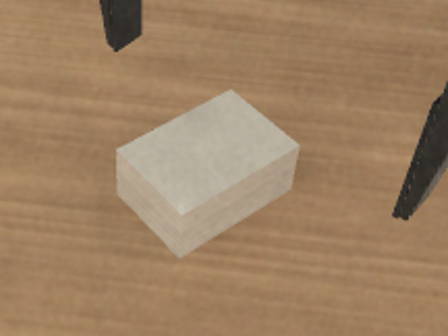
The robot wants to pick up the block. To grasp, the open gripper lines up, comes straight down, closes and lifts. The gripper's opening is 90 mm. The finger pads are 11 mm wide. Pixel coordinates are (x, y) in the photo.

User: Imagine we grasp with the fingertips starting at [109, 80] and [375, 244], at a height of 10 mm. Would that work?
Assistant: Yes.
